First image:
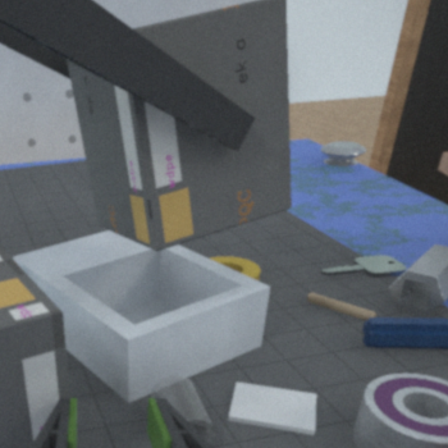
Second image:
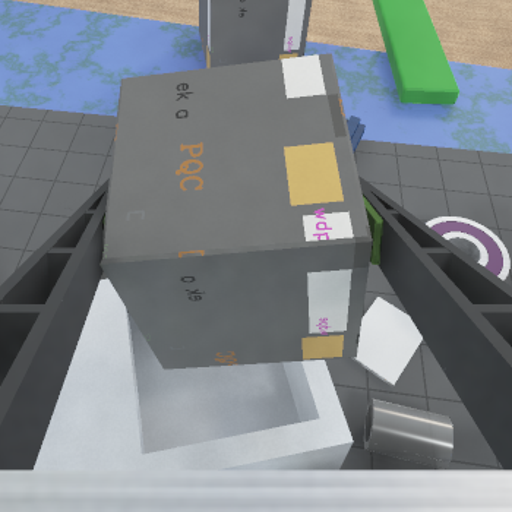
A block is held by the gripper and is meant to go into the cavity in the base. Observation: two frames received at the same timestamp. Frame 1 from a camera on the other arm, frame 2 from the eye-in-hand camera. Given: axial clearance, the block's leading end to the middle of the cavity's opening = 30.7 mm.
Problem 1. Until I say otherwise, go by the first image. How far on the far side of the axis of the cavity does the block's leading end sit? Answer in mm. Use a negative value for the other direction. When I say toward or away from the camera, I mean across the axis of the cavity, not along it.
-5.9
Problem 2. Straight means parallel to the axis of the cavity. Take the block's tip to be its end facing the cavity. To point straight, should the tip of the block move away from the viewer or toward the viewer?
away
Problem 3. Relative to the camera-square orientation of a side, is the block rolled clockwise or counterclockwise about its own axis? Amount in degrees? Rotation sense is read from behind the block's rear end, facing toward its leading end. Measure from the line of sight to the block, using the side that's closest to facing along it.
counterclockwise, 27°
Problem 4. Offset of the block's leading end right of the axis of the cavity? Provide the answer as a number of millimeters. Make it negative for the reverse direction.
15.6
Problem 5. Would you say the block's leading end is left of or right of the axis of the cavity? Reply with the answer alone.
right
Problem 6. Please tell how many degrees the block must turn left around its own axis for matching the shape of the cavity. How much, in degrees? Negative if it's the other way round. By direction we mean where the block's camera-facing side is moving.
-11
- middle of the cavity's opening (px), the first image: (149, 280)
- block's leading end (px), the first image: (187, 219)
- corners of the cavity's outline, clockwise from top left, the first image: (62, 275), (160, 246), (242, 285), (134, 324)
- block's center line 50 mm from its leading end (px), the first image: (171, 85)
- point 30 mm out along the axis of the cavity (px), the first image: (150, 216)
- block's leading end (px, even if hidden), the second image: (252, 277)
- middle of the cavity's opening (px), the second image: (214, 351)
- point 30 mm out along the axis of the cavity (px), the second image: (215, 307)
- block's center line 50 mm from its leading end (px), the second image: (236, 191)
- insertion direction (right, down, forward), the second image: [0.00, 0.70, 0.71]
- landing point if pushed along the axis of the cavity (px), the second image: (248, 324)
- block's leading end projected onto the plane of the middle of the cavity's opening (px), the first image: (183, 286)
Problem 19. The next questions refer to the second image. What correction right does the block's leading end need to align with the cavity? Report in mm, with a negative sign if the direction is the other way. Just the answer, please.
-11.5
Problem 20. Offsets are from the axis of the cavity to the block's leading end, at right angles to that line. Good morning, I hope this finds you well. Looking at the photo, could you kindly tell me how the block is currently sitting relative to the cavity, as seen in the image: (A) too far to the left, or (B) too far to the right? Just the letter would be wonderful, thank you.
B
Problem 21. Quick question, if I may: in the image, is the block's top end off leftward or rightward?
It is off 8° leftward.
